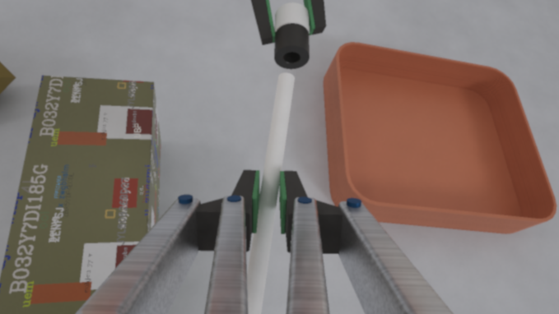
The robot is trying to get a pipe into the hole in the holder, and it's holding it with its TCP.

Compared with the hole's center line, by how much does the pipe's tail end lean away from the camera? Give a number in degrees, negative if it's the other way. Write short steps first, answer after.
If it were straight, the pipe would be seen about 54° from end-on
It's seen about 55° from end-on
Its tail end leans 55 - 54 = 1° further from the camera, so its tip points nearer to the camera
Final answer: 1

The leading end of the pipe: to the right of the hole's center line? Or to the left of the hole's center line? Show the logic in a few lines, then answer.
Tip at (286, 77), hole at (291, 58)
Gap along the axis ≈ 11.2 mm
Pushed straight in, it lands at (286, 57)
Its miss has a component of 5.2 px to the left
Scale that way ≈ 2.11 px/mm
Offset = 5.2 / 2.11 = 2.5 mm
Final answer: Left

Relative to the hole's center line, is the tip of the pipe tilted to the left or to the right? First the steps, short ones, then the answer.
Tip at (286, 77)
50 mm back along its center line: (271, 178)
If it were straight, that would be at (286, 178)
The difference has a component of 14.9 px to the left
At about 2.38 px/mm, that's 14.9 / 2.38 = 6.3 mm
Its tail end leans asin(6.3 / 50) = 7° that way, so its tip points to the right
Final answer: Right

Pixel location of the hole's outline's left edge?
(283, 58)

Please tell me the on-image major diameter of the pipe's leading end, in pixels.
16

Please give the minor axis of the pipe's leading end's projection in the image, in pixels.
10

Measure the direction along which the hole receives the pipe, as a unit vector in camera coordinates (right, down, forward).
[0.03, -0.94, 0.33]

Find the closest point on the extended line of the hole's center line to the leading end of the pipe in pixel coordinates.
(291, 77)
